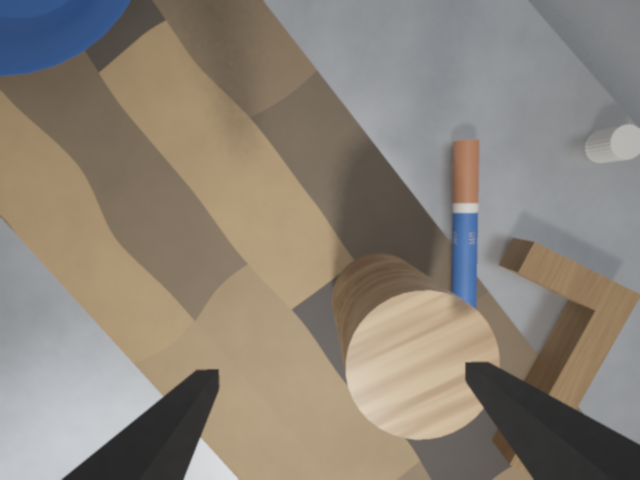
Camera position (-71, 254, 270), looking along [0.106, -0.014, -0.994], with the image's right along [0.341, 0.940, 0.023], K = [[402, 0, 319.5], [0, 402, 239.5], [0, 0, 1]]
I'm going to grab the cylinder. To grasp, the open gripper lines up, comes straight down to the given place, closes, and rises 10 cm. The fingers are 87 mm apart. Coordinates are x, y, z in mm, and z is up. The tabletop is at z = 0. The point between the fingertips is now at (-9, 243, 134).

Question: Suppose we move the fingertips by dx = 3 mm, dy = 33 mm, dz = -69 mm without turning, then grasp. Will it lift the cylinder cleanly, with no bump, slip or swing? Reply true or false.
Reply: true

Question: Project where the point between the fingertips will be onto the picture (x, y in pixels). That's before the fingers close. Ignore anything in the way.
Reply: (394, 300)

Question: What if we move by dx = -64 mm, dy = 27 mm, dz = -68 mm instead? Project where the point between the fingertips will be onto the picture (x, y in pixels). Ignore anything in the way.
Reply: (339, 184)

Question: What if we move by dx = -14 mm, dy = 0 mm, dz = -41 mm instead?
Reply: (325, 306)
